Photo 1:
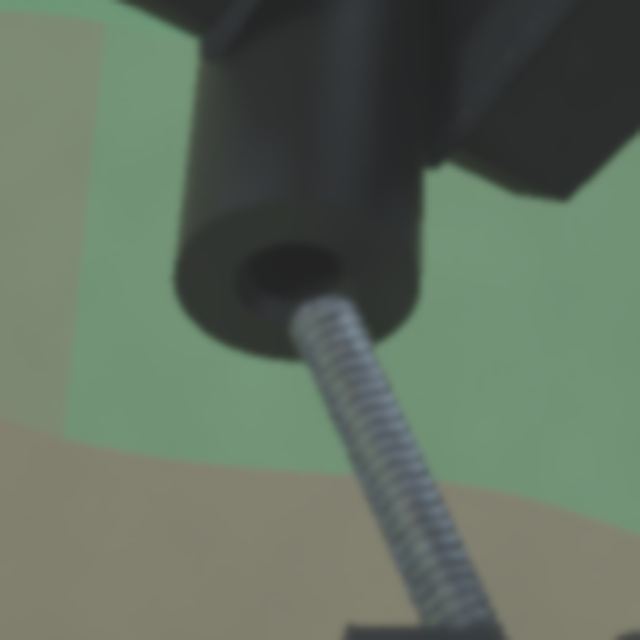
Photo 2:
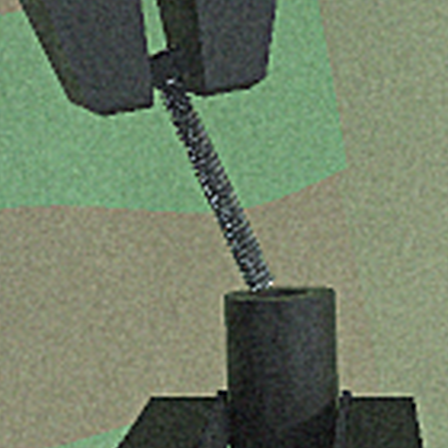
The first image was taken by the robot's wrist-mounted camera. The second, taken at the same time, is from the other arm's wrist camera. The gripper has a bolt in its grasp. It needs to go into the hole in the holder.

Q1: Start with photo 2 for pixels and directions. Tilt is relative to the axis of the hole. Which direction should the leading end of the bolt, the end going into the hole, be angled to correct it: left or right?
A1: left
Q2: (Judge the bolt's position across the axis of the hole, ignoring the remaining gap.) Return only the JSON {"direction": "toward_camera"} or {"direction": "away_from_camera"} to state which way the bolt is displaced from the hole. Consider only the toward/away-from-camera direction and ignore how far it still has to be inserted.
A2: {"direction": "away_from_camera"}
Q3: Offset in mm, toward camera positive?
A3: -0.7 mm
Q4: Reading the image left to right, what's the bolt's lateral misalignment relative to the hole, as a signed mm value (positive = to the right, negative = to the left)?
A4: -1.7 mm
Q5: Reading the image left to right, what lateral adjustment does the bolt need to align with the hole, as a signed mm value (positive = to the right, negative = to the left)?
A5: +1.7 mm
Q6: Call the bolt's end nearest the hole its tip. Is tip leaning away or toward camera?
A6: away
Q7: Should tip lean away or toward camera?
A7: toward
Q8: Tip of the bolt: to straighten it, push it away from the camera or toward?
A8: Toward
